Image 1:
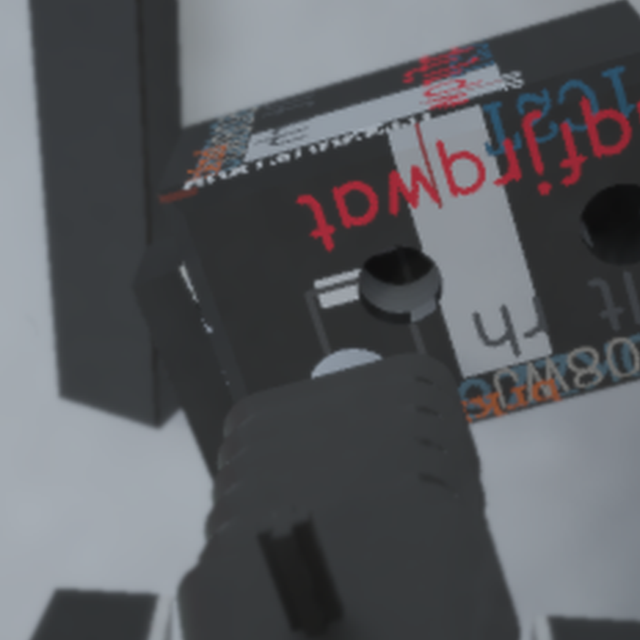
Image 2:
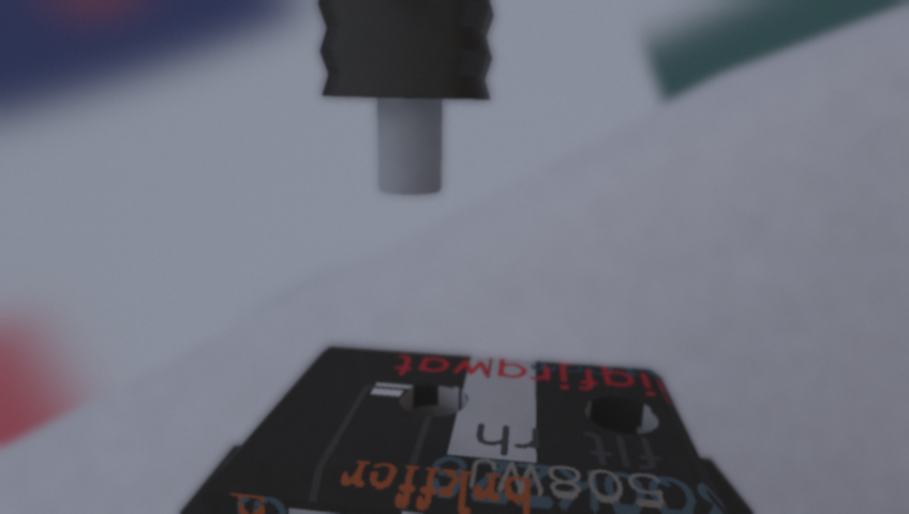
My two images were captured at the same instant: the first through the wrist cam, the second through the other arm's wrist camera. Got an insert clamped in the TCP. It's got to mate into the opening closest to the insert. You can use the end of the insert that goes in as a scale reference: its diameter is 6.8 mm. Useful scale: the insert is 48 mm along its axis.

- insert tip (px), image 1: [354, 389]
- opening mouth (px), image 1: [399, 286]
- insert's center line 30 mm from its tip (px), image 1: [348, 636]
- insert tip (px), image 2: [409, 190]
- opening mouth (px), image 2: [433, 398]
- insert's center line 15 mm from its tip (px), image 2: [409, 41]
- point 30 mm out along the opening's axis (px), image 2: [436, 123]
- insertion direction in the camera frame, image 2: [-0.02, 0.97, 0.26]
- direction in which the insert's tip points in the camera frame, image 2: [-0.02, 0.97, 0.26]
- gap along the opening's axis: 22.9 mm
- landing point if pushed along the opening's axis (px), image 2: [409, 386]
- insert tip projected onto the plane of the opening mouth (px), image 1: [357, 272]
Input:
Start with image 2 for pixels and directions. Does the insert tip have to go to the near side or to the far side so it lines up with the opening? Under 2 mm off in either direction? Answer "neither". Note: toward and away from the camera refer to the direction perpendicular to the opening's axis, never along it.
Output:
near side
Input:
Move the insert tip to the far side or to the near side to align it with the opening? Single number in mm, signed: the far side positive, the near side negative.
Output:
-2.9
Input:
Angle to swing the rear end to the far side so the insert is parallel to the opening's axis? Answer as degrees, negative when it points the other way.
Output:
0
